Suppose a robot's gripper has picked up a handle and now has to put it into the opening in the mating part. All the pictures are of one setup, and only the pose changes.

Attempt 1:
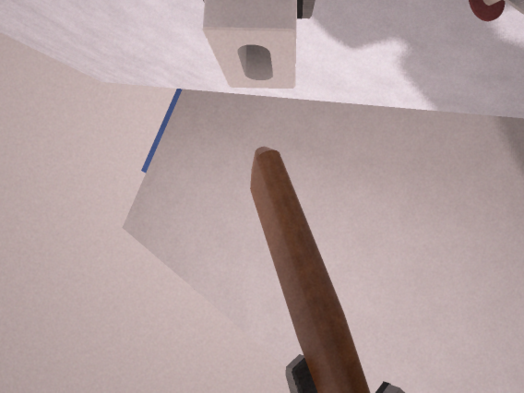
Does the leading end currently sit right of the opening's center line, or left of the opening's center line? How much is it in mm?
Right, 1.7 mm
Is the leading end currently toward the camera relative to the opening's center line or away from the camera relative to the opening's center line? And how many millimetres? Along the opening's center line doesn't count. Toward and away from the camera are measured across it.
Away, 4.9 mm
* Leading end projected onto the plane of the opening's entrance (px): (263, 73)
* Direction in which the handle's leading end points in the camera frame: [-0.33, -0.78, 0.53]
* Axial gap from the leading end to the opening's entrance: 22.2 mm

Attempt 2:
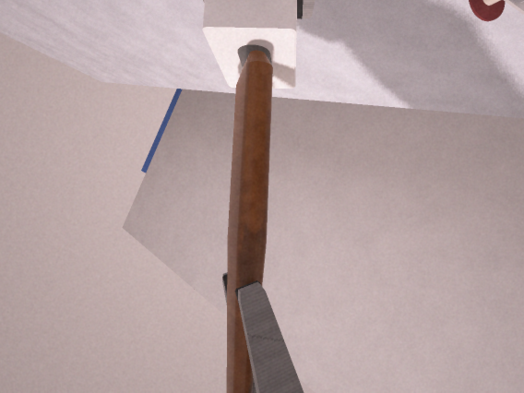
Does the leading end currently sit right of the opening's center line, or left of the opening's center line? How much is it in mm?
Left, 0.6 mm
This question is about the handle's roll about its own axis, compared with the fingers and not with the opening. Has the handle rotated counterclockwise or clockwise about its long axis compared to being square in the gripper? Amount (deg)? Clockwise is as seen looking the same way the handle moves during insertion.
0°
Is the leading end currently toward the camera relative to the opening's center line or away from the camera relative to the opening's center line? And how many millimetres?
Toward, 4.8 mm
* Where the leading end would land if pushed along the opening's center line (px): (254, 54)
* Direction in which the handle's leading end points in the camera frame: [0.02, -0.98, 0.17]
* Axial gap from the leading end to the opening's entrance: 1.5 mm

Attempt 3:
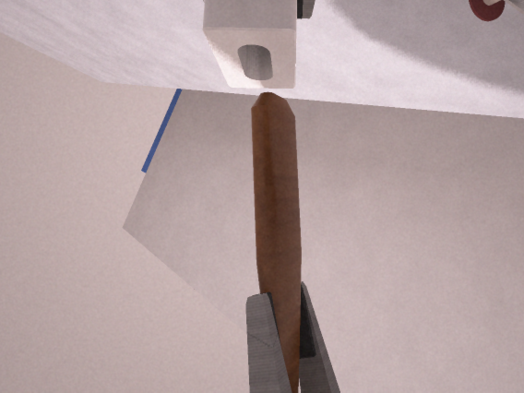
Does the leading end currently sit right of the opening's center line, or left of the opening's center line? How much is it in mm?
Right, 4.5 mm
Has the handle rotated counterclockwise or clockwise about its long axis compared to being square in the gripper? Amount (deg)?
0°
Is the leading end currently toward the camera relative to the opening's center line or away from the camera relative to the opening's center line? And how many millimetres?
Away, 4.7 mm
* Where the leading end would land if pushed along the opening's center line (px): (274, 74)
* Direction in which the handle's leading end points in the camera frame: [-0.05, -0.99, 0.09]
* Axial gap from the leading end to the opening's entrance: 6.2 mm
